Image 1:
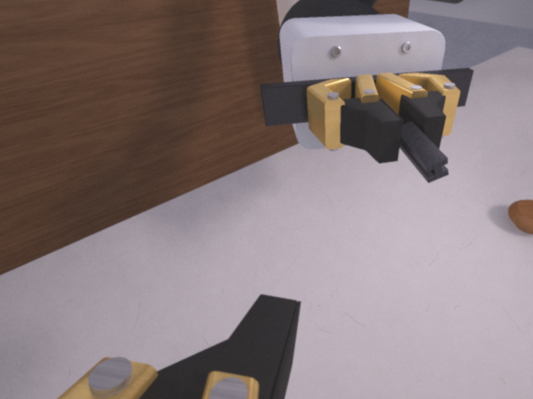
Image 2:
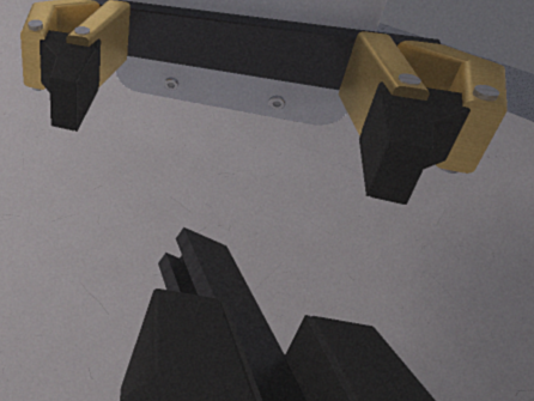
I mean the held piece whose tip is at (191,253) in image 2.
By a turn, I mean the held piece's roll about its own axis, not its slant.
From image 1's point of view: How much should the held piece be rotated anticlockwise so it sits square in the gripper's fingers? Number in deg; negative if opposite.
-17
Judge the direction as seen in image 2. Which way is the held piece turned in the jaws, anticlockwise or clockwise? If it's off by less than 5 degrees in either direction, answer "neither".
clockwise
